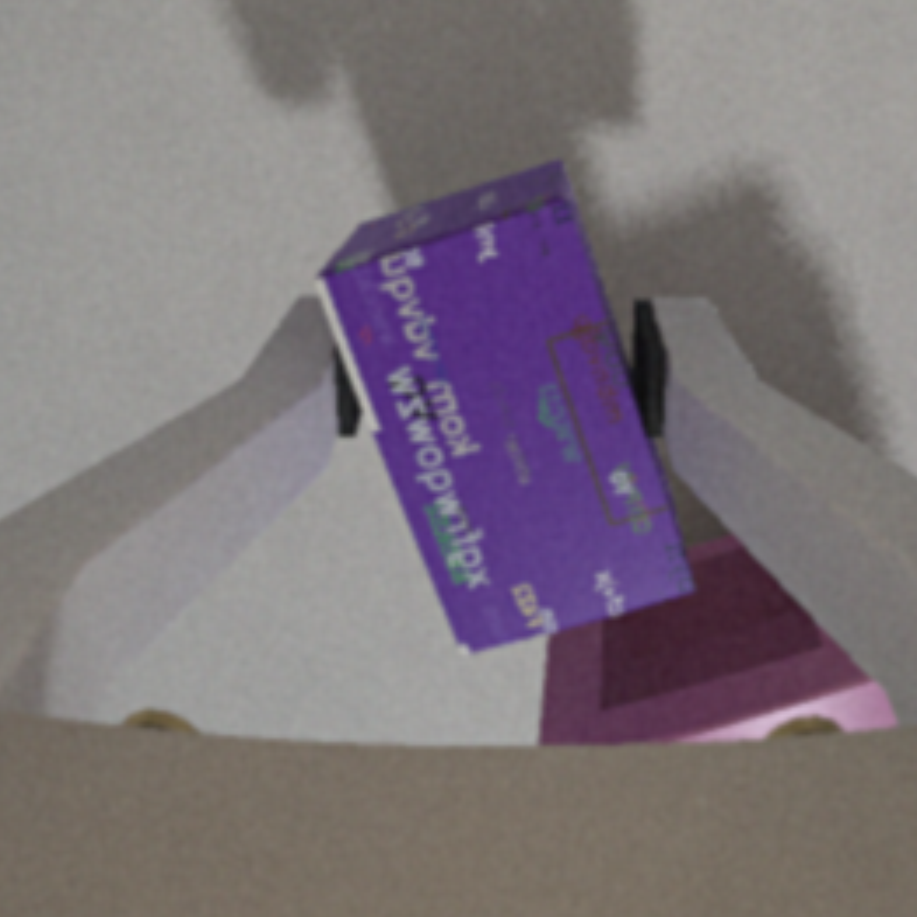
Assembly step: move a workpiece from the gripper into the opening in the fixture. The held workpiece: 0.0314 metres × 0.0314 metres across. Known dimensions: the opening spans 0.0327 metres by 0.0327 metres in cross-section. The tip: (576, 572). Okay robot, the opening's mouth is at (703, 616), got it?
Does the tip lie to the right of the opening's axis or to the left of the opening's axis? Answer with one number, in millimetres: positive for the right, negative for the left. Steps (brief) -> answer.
Tip at (576, 572), opening at (703, 616)
Gap along the axis ≈ 19.4 mm
Pushed straight in, it lands at (620, 673)
Its miss has a component of 98.7 px to the left
Scale that way ≈ 6.7 px/mm
Offset = 98.7 / 6.7 = 14.7 mm
=> -14.7
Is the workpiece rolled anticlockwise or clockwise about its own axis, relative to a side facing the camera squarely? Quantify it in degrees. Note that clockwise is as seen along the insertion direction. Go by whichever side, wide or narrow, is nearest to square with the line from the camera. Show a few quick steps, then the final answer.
Across its tip, its midline runs from (474, 600) to (678, 541)
Square to the camera, that would run from (475, 607) to (676, 535)
So it's rolled about 8° clockwise
=> clockwise, 8 degrees
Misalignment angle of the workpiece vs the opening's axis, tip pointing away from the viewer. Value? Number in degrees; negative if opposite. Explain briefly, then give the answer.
If it were straight, the workpiece would be seen about 60° from end-on
It's seen about 63° from end-on
Its rear end leans 63 - 60 = 3° away from the viewer, so its tip points toward the viewer
=> -3
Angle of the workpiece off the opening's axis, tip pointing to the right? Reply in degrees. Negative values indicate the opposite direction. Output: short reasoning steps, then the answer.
Tip at (576, 572)
50 mm back along its center line: (459, 244)
If it were straight, that would be at (442, 255)
The difference has a component of 19.1 px to the right
At about 7.75 px/mm, that's 19.1 / 7.75 = 2.5 mm
Its rear end leans asin(2.5 / 50) = 3° that way, so its tip points to the left
=> -3
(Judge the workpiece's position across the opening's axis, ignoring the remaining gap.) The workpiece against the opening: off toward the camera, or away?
toward the camera
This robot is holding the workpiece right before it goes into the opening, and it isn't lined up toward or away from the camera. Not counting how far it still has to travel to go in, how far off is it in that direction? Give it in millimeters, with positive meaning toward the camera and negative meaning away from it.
+5.9 mm
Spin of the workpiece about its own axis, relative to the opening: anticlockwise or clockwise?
anticlockwise
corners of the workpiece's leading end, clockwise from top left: (480, 553), (668, 498), (690, 592), (468, 654)
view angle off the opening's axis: 56 degrees
